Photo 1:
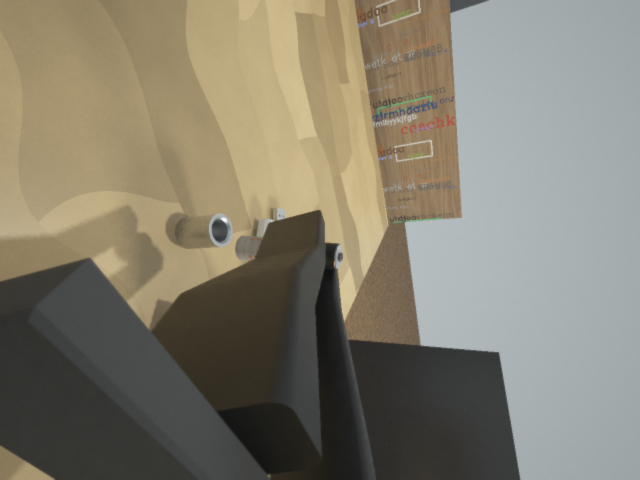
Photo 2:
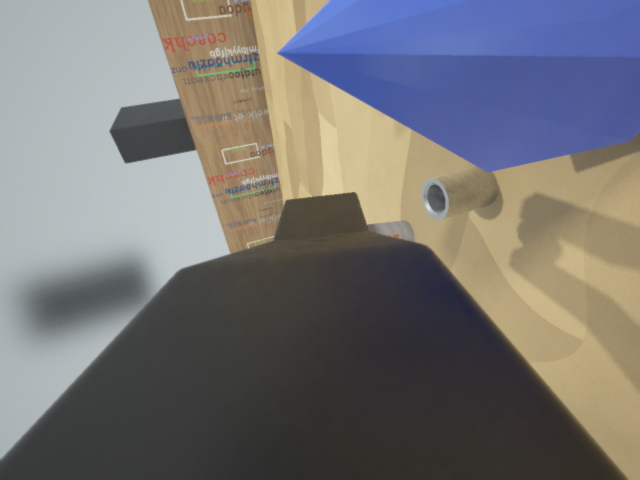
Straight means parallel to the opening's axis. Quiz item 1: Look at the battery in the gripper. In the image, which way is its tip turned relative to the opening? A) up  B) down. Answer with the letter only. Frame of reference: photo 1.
A

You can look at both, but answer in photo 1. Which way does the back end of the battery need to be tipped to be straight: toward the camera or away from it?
The back end needs to be tipped toward the camera.

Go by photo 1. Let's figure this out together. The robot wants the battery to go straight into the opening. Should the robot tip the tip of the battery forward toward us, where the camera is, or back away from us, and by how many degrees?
Back away from us, 6 degrees.

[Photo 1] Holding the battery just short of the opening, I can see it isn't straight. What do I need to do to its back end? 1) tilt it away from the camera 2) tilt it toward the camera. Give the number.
2

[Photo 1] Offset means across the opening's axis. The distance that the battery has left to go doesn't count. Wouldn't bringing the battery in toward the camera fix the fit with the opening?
No

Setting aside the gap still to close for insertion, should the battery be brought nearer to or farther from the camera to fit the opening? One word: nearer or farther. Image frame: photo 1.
farther

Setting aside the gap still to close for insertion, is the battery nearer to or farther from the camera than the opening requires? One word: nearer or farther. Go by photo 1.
nearer

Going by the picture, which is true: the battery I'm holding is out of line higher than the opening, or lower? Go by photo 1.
lower
